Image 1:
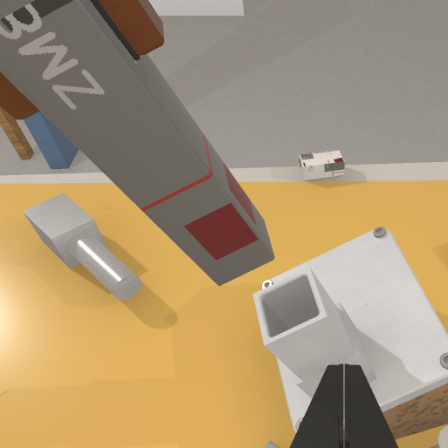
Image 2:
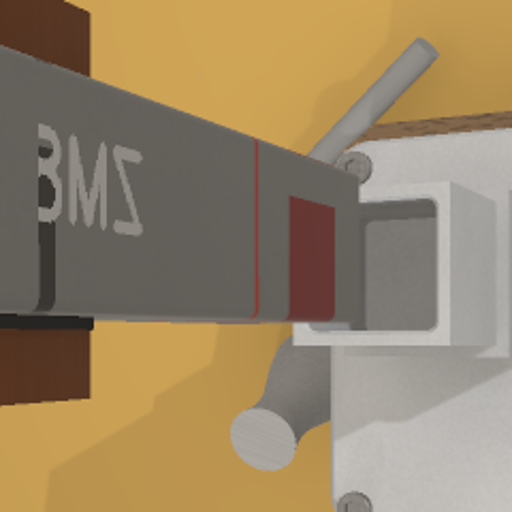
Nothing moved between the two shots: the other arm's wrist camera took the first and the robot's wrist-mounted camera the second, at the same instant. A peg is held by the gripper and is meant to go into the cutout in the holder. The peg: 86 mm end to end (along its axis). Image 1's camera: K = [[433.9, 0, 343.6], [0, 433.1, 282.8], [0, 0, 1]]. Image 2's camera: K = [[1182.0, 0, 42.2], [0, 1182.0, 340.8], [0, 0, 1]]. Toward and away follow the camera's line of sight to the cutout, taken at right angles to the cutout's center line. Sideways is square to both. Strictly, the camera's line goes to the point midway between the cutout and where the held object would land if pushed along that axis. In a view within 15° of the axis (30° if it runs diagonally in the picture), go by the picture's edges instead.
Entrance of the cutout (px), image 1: [287, 304]
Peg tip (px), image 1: [241, 251]
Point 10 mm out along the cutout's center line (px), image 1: [275, 289]
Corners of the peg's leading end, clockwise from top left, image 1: [210, 243], [263, 217], [275, 259], [217, 287]
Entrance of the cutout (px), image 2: [368, 266]
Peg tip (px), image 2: [288, 250]
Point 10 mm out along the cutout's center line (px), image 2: [347, 262]
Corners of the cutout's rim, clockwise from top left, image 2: [306, 205], [434, 197], [434, 330], [306, 331]
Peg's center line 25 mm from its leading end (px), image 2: [204, 236]
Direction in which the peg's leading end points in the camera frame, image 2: [0.54, 0.00, 0.84]
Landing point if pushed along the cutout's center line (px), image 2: [367, 264]
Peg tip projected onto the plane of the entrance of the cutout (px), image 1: [287, 305]
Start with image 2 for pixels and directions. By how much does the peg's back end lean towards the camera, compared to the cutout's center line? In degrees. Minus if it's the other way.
-0.1
